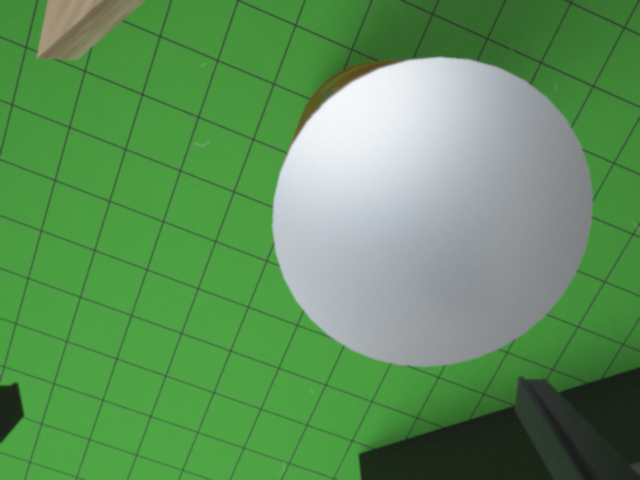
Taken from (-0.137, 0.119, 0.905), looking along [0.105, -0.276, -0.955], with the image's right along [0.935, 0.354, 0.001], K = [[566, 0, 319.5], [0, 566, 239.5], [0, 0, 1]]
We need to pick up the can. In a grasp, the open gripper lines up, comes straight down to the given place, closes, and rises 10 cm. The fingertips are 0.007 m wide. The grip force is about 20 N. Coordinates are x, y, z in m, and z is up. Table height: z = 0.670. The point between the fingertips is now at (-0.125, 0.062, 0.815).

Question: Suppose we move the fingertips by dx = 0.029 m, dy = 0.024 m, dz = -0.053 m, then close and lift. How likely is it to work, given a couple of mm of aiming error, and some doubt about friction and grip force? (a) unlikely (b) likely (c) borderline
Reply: c

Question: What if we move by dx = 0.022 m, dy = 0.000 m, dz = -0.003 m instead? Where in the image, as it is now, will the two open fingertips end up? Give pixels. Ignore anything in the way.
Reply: (141, 423) and (611, 418)

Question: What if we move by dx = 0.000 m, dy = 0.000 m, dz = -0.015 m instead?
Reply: (59, 357) and (491, 351)

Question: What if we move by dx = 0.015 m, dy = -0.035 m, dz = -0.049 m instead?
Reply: (134, 416) and (450, 412)
